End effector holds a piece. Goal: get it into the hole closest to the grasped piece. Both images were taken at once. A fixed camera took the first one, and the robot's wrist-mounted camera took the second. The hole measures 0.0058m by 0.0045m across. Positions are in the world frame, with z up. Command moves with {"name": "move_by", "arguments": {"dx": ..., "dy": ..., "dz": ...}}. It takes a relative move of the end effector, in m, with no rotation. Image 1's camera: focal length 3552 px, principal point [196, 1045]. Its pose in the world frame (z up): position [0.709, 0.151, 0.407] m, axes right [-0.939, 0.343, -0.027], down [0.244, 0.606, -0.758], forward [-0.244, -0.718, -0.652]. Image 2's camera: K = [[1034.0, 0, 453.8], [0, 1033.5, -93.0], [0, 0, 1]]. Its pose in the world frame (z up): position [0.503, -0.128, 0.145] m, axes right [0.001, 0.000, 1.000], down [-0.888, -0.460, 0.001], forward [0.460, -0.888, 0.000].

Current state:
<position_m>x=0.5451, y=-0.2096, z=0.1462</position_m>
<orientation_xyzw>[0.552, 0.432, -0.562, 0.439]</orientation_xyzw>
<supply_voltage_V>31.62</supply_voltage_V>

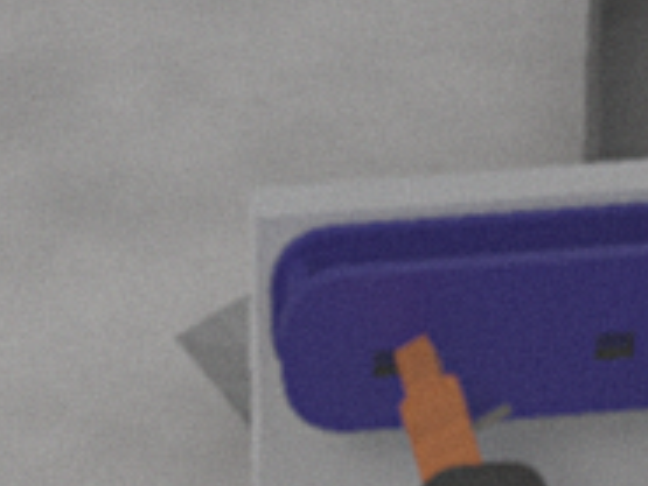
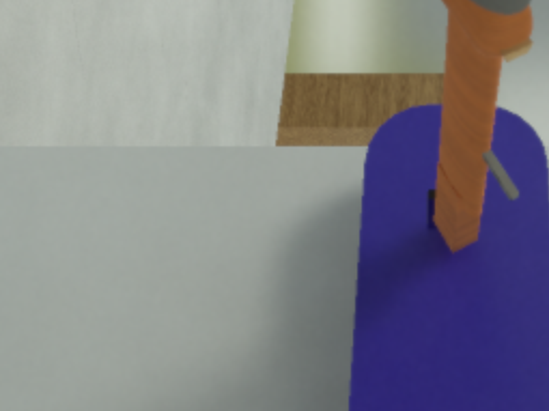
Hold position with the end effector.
{"name": "move_by", "arguments": {"dx": 0.0000, "dy": 0.0000, "dz": 0.0000}}
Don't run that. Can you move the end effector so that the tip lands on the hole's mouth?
{"name": "move_by", "arguments": {"dx": 0.0031, "dy": -0.0011, "dz": -0.0016}}
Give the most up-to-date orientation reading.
[0.552, 0.432, -0.562, 0.439]
